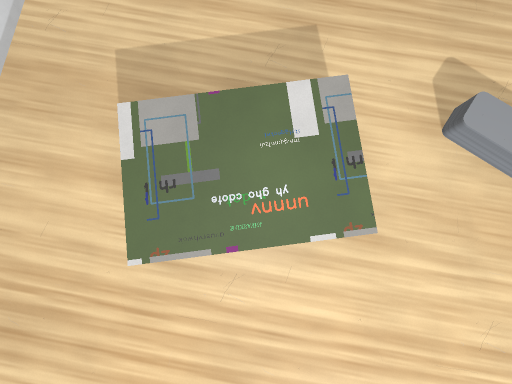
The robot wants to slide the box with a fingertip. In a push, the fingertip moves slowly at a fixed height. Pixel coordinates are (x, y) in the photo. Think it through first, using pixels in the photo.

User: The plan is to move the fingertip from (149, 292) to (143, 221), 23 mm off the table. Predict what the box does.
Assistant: Center of mass: (244, 171)
Looking along the push, its line passes 65 mm left of the center of mass.
Pushing on the left turns it clockwise.
Answer: It slides, and turns clockwise by about 20° (seen from above).
